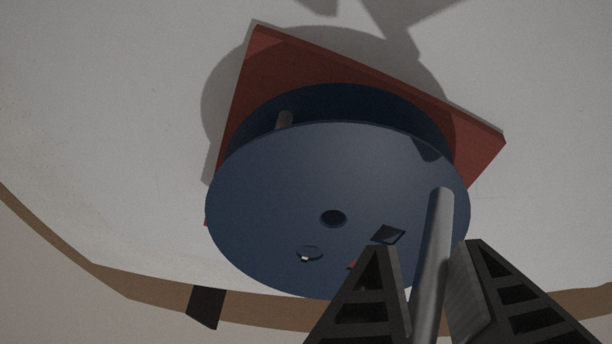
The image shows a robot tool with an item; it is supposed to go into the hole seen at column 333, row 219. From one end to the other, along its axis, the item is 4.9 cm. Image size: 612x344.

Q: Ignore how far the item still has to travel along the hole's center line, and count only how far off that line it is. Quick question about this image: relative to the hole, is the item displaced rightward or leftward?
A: It's displaced rightward.

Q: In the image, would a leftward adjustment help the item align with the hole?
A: Yes

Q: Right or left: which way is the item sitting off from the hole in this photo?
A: right

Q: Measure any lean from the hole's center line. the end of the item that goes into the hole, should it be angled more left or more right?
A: left

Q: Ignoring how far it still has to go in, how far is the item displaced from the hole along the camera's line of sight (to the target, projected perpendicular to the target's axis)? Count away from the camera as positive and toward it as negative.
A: -15.7 mm

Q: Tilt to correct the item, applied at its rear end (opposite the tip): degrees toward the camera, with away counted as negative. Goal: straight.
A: -8°

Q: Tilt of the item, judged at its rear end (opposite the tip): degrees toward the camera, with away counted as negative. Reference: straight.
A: 8°
